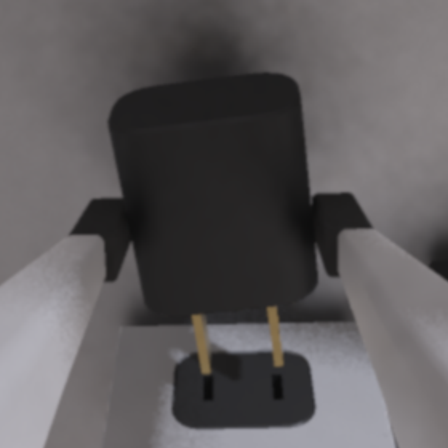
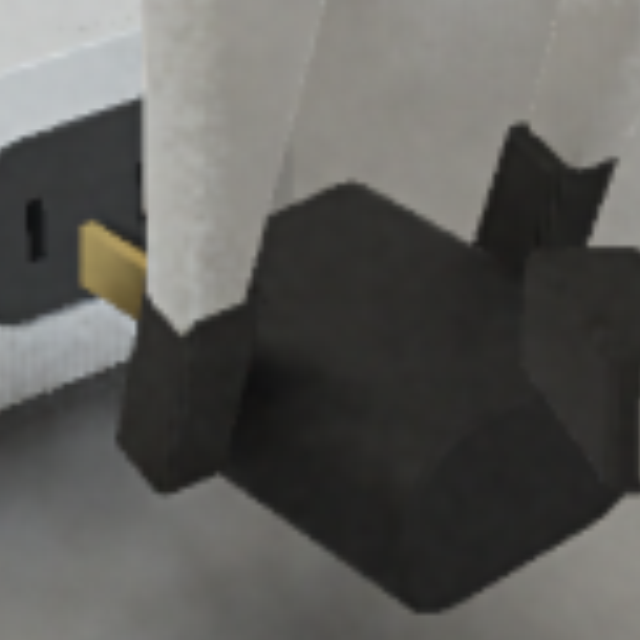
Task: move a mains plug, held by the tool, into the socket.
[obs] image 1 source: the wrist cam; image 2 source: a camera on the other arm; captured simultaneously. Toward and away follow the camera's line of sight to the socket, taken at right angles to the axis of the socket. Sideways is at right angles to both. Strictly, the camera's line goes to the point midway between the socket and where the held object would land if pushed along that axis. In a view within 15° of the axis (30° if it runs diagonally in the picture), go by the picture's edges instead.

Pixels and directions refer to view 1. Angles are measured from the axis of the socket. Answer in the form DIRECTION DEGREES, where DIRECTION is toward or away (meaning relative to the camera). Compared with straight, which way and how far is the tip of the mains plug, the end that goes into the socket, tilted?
toward 3
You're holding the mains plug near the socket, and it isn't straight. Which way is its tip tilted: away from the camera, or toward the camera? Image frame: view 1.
toward
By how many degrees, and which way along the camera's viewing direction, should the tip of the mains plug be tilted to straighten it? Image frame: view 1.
3° away from the camera
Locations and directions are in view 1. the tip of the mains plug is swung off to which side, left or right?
right
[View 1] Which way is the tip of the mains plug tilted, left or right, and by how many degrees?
Right, 6 degrees
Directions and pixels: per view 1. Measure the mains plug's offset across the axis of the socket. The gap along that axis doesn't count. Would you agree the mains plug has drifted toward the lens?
Yes
